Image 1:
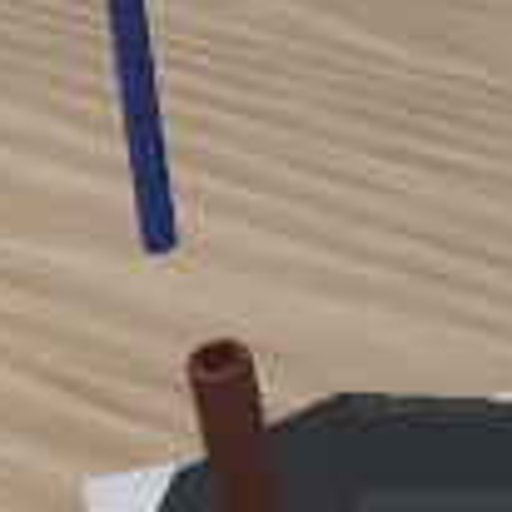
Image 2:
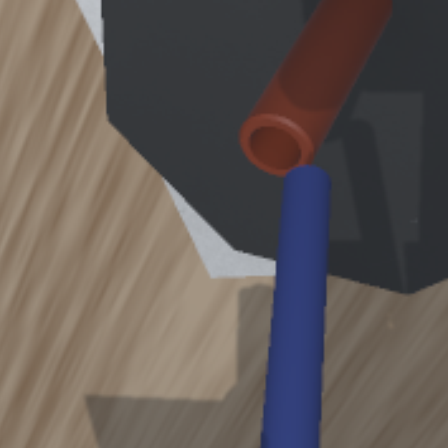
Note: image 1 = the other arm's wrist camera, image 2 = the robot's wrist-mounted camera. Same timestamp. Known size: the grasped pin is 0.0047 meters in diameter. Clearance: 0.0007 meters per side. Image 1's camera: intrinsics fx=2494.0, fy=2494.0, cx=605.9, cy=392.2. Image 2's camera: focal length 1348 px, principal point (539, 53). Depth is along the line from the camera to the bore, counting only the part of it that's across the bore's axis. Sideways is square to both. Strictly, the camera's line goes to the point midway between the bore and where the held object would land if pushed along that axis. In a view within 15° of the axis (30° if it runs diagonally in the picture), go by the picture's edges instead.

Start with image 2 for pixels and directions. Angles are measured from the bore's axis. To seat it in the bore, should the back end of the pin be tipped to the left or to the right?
left
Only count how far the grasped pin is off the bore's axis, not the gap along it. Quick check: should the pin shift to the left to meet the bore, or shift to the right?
It should shift to the left.
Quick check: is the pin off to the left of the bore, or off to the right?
It's off to the right.
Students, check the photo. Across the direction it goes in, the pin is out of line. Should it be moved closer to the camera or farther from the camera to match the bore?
Farther
